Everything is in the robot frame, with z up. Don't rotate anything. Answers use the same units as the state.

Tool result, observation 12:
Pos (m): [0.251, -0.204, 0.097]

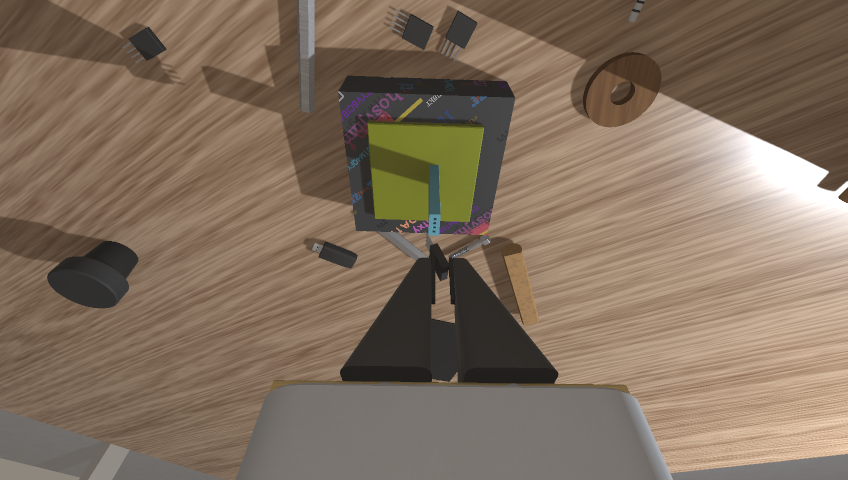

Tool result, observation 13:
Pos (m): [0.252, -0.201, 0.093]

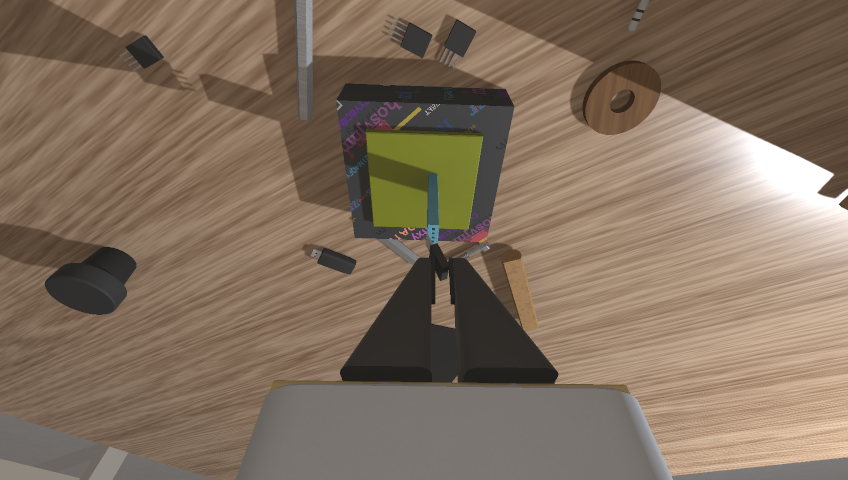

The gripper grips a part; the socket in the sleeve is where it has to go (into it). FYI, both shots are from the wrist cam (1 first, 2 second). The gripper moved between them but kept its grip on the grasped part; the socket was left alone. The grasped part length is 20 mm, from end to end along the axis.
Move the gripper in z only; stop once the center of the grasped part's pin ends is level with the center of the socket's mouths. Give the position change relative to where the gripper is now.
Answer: [0.000, 0.000, -0.003]
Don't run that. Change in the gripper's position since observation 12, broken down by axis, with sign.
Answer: [0.001, 0.003, -0.004]
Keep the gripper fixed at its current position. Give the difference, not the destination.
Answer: [0.000, 0.000, 0.000]
